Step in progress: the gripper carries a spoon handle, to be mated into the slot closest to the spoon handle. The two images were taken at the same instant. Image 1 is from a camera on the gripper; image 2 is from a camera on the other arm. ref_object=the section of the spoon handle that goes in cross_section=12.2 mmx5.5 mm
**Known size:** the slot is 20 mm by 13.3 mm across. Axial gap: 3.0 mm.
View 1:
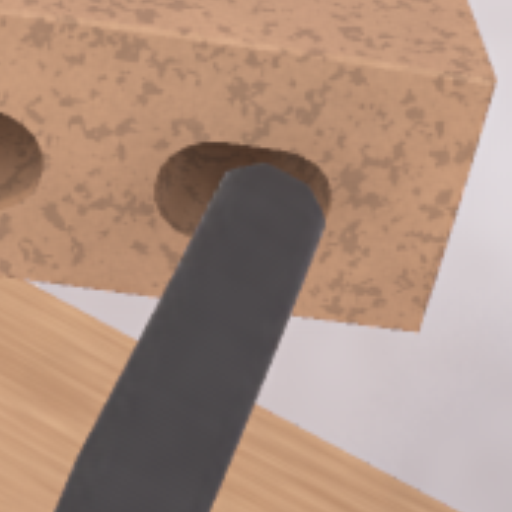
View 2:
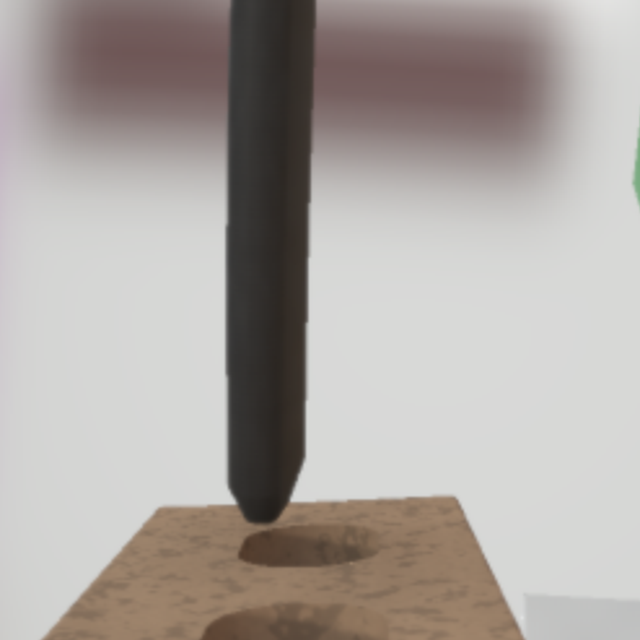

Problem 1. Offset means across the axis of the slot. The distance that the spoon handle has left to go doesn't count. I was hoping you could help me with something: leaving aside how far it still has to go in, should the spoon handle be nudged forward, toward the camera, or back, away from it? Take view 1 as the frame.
back
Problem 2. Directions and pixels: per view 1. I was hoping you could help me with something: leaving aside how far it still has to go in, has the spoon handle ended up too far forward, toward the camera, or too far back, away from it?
forward
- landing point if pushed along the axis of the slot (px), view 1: [280, 169]
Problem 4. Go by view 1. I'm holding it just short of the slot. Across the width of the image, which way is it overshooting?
To the right.
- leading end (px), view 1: [282, 184]
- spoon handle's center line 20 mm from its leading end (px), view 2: [268, 312]
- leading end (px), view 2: [267, 508]
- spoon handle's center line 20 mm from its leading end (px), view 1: [231, 296]
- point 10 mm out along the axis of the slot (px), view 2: [304, 440]
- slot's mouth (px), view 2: [310, 544]
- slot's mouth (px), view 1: [243, 196]
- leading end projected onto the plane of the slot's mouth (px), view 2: [269, 538]
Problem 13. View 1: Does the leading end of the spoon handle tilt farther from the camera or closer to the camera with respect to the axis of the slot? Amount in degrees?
0 deg
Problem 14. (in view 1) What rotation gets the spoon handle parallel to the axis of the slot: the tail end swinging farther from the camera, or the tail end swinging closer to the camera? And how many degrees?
0 deg
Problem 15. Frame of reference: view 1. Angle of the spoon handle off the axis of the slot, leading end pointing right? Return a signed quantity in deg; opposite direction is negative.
17
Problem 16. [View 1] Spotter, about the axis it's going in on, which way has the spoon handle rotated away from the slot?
Clockwise
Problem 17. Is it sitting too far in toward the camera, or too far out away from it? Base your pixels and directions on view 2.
Too far out away from it
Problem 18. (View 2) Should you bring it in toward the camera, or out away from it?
In toward the camera
